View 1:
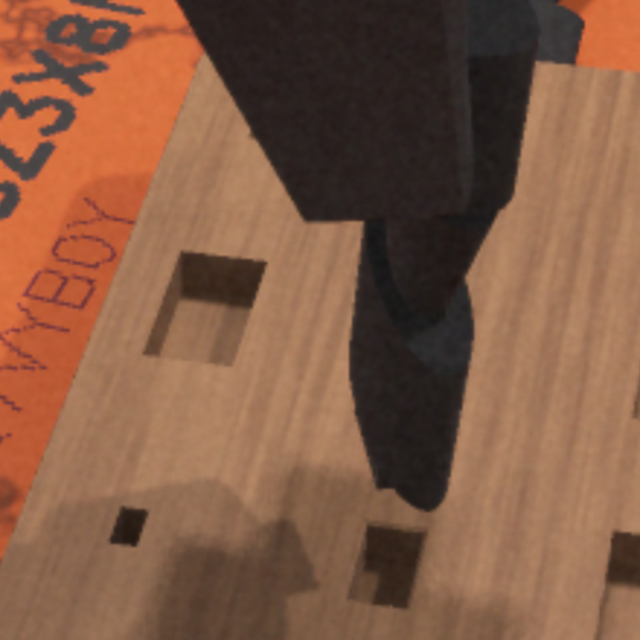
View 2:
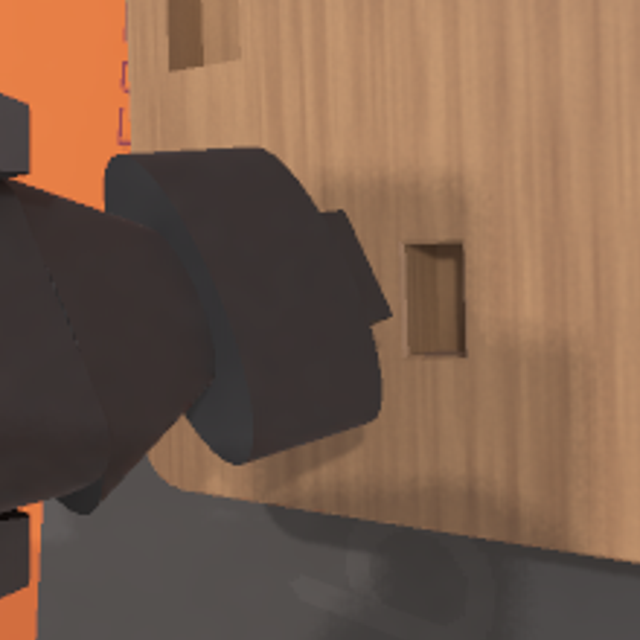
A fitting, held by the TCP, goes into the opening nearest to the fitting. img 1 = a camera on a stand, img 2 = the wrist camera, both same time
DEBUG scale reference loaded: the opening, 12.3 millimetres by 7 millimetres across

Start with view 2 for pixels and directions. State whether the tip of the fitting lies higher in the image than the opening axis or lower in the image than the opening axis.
higher

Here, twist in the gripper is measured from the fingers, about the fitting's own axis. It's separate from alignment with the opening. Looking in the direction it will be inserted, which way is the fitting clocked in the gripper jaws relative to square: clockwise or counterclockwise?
Counterclockwise

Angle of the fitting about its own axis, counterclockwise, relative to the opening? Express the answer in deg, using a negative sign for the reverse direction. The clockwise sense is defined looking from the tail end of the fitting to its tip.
23

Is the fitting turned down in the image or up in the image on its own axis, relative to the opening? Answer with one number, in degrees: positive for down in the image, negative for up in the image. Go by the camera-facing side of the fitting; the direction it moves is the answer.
-23

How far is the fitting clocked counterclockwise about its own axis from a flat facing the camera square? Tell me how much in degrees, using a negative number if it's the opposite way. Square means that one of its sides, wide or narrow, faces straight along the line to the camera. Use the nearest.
15

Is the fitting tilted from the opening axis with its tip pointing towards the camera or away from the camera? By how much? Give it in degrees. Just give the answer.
5° away

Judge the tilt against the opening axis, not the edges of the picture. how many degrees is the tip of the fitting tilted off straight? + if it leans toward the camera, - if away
-5°

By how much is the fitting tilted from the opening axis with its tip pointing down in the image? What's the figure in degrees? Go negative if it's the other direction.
-3

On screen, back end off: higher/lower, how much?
Lower, 3°
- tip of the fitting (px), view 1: (392, 449)
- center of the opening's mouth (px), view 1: (385, 563)
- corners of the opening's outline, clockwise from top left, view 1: (366, 522), (424, 530), (406, 606), (346, 597)
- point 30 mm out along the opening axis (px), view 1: (390, 375)
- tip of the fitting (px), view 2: (344, 275)
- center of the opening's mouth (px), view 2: (432, 300)
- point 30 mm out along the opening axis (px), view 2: (253, 317)
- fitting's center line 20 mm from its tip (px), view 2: (228, 296)
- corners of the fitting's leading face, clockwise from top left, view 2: (298, 238), (345, 212), (392, 313), (342, 337)
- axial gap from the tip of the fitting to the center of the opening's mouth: 15 mm
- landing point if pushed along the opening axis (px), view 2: (430, 268)
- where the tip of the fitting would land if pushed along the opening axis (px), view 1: (390, 542)
